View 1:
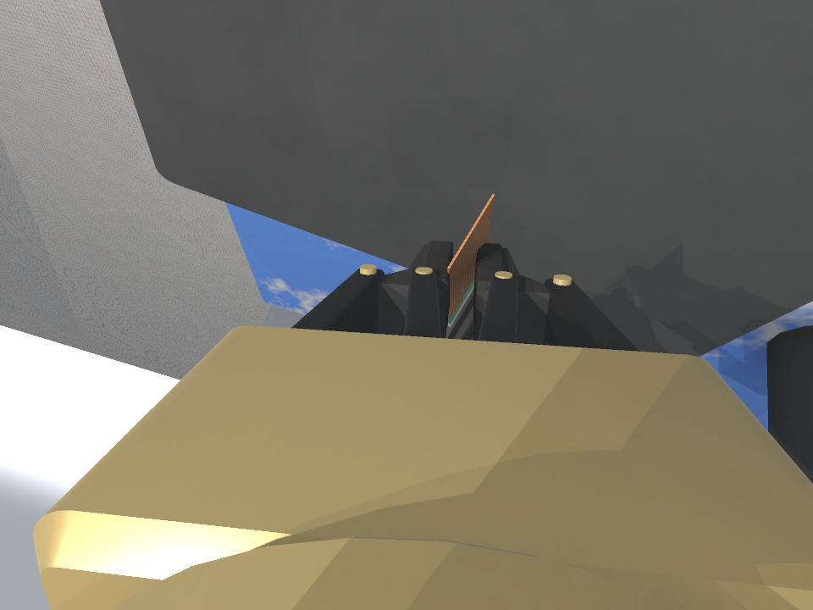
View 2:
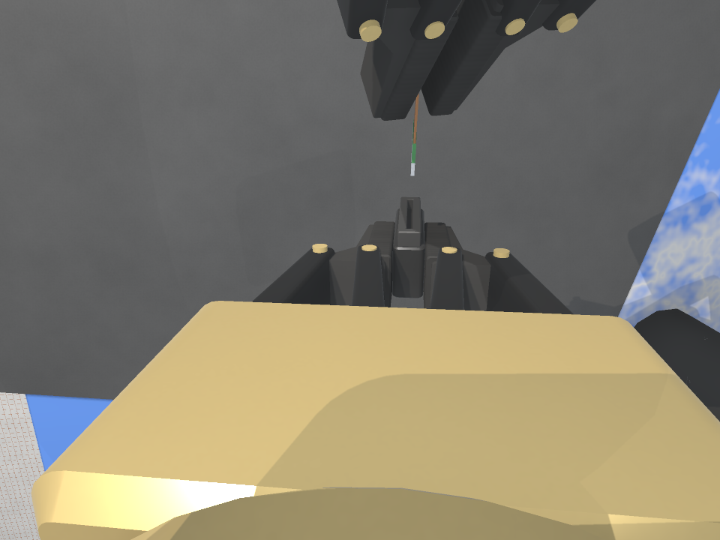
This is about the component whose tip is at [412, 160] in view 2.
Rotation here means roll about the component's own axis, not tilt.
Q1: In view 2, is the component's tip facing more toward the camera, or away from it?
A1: away
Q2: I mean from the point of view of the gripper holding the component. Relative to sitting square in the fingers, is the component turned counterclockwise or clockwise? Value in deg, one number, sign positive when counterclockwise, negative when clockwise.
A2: -26
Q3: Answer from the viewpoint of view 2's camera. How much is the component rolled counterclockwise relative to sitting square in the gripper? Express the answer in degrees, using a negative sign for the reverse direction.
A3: -26
